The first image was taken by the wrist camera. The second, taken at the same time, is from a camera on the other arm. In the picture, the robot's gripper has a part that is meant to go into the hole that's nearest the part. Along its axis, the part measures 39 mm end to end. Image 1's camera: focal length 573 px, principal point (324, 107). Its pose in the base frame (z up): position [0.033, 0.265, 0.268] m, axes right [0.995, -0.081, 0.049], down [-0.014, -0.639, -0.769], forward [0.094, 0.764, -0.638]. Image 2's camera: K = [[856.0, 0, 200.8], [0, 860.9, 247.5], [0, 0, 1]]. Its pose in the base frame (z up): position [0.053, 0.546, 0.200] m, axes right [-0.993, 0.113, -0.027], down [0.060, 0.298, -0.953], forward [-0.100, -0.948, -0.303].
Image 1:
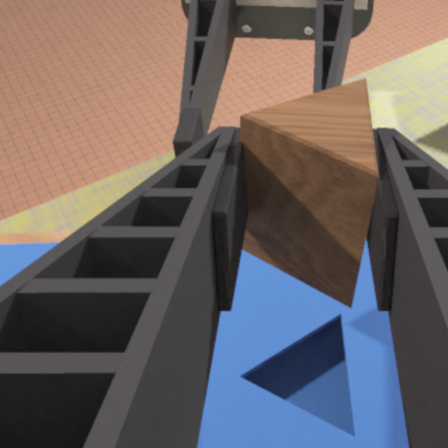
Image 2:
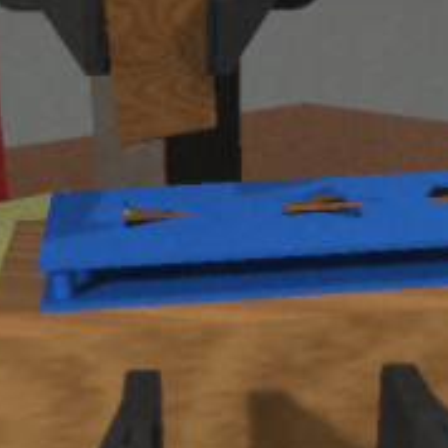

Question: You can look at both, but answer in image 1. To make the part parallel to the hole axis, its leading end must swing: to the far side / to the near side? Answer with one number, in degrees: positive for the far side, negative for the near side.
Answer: 0.9
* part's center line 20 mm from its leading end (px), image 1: (319, 190)
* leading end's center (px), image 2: (152, 133)

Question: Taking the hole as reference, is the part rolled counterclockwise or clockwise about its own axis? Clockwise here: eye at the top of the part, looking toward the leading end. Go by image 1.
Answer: clockwise

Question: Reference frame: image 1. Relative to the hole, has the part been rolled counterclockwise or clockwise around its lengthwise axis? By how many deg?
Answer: 3.6° clockwise
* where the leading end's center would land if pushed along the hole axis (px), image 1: (308, 311)

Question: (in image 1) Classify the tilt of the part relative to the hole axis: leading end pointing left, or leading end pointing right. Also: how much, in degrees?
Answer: 2.1° left

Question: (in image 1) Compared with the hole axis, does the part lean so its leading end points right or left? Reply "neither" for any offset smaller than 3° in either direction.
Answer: neither
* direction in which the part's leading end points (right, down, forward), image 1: [-0.09, 0.78, 0.63]
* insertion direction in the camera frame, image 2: [0.03, 0.95, 0.30]

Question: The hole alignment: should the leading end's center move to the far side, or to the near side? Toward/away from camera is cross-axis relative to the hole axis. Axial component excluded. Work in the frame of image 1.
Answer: near side

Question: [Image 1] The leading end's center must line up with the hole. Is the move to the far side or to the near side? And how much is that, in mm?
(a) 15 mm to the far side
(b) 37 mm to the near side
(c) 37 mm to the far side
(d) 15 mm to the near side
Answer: d
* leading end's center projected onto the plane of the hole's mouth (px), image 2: (157, 227)
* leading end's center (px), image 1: (312, 253)
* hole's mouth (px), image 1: (311, 372)
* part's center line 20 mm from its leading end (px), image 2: (145, 48)
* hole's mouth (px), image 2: (154, 211)
